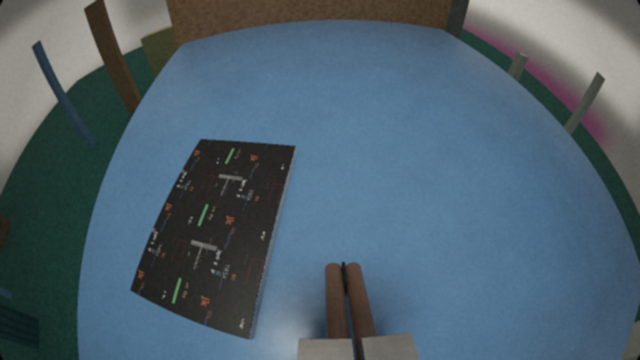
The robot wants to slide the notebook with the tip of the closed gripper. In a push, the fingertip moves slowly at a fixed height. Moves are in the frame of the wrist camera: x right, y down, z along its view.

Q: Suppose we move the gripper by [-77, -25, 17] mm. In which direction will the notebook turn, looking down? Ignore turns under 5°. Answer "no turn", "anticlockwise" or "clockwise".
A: no turn

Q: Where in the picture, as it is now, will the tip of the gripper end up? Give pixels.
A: [228, 221]

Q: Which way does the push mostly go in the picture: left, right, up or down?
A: left

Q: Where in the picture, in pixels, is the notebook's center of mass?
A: [214, 218]
